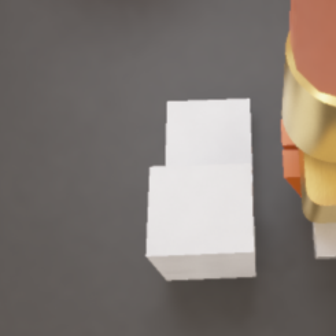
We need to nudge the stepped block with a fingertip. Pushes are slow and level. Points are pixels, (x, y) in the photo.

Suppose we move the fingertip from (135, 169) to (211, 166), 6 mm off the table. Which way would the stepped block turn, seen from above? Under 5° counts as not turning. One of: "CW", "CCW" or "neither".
CW
